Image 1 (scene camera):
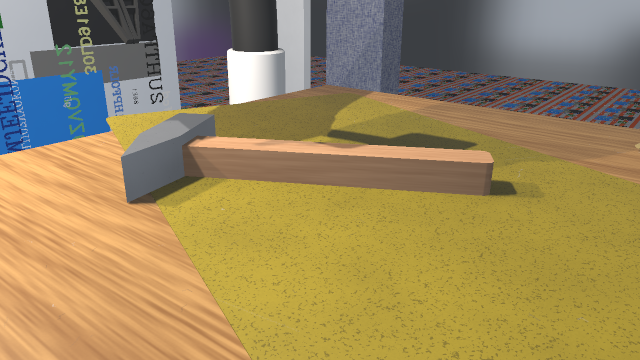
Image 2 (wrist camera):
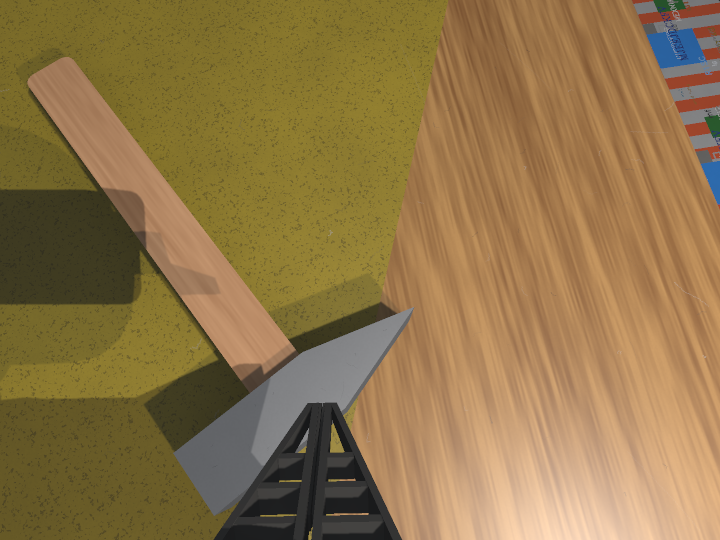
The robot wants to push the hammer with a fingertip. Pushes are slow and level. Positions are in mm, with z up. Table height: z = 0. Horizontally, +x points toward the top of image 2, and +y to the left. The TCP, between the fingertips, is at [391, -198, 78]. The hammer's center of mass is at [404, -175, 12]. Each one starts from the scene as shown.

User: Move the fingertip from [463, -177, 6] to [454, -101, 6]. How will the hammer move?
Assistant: It slides, and turns counterclockwise by about 30° (seen from above).

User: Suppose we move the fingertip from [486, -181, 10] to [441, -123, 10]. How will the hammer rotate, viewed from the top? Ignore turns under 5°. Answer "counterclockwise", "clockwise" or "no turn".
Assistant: counterclockwise

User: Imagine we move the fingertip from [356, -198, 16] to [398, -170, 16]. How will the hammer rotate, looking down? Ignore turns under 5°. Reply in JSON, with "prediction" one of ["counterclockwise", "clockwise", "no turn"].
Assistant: {"prediction": "clockwise"}

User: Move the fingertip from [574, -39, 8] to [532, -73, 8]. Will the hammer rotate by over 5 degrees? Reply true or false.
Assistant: false

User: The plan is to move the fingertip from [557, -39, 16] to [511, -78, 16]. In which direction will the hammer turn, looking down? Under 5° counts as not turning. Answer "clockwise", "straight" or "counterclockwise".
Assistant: straight

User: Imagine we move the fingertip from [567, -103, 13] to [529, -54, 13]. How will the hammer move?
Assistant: It slides, and turns counterclockwise by about 15° (seen from above).
